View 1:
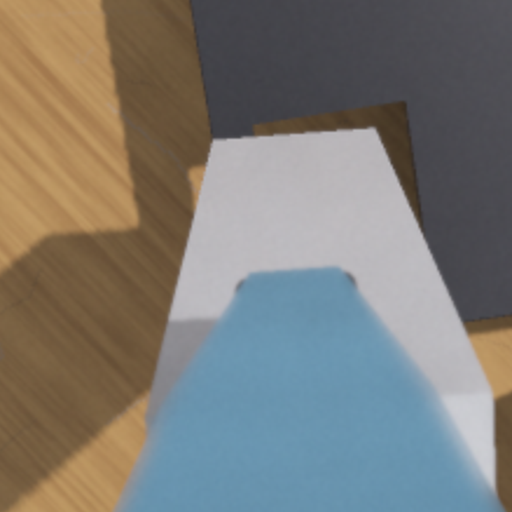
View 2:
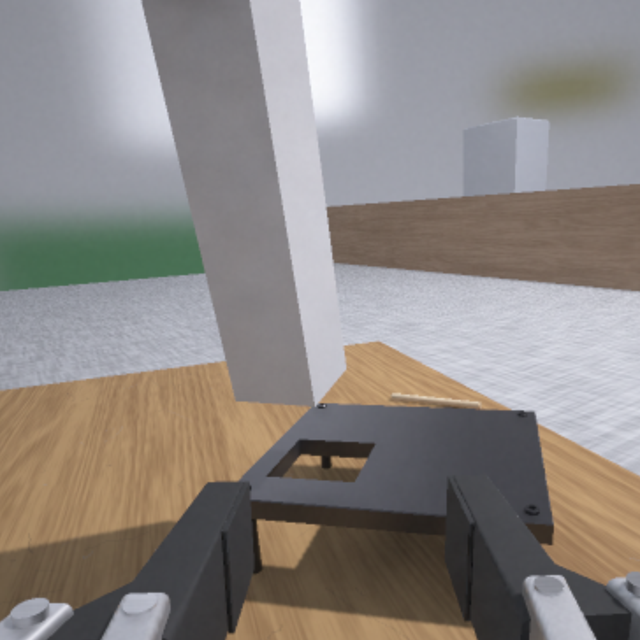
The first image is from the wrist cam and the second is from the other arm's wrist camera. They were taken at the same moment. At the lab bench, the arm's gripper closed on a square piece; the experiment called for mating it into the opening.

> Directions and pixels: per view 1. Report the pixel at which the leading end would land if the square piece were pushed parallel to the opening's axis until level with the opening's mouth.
(297, 200)

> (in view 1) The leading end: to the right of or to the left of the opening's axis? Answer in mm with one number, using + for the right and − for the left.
-8.5

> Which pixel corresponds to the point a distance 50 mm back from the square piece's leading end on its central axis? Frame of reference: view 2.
(267, 236)

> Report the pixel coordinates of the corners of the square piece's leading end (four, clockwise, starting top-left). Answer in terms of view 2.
(235, 401), (275, 365), (346, 368), (315, 406)

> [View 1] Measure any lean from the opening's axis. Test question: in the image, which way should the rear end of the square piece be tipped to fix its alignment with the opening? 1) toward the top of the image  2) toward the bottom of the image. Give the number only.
1

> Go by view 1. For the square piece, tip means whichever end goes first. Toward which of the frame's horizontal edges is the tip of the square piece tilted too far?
Toward the top edge

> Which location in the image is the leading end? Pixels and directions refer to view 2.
(293, 384)

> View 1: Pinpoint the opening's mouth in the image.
(340, 189)

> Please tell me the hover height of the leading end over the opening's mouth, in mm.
28.1 mm

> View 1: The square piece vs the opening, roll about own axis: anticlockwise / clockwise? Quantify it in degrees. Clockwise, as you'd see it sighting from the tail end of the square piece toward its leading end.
Clockwise, 5°

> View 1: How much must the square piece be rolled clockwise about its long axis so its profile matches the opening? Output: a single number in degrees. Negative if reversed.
-5

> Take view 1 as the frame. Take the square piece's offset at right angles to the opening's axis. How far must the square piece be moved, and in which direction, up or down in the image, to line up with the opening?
2.1 mm up

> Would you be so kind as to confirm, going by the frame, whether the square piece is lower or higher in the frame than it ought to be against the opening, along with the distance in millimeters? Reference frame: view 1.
Lower, 2.1 mm

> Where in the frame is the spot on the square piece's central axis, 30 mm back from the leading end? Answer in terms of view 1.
(303, 260)

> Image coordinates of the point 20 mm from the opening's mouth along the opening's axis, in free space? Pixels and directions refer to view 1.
(344, 197)

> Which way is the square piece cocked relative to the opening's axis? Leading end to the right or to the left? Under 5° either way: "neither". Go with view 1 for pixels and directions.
neither

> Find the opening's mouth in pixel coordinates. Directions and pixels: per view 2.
(324, 458)

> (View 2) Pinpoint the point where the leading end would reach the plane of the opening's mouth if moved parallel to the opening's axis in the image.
(300, 458)

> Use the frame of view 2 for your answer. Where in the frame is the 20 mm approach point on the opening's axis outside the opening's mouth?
(320, 406)

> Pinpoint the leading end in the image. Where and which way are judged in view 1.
(299, 213)

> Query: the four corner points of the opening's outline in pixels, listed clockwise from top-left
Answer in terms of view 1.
(252, 124), (405, 100), (427, 253), (276, 277)

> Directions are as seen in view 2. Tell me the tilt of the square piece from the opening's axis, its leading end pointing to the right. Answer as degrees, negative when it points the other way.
4

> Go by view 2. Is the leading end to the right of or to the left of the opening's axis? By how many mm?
Left, 8.3 mm
